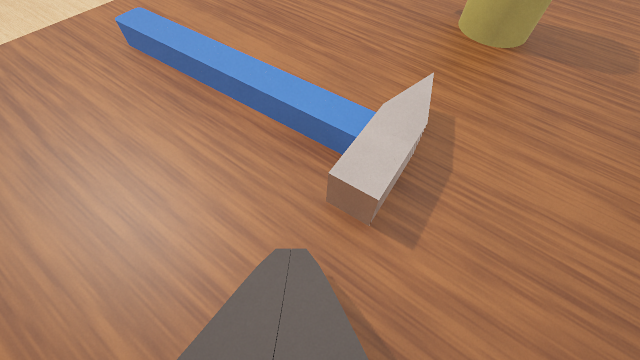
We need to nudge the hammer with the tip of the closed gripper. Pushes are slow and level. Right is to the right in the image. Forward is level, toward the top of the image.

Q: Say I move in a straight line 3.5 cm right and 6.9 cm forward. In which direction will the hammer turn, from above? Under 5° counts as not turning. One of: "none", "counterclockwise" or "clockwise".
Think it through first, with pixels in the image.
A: The push goes from [291, 255] to [352, 151].
In the image, it goes mostly up.
The center of mass is at [363, 137].
The push's line passes through the center of mass.
Pushing up, through the center of mass, slides it with almost no turn.
Answer: none

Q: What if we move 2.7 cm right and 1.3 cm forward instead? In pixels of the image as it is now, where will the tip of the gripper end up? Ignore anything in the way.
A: [344, 232]
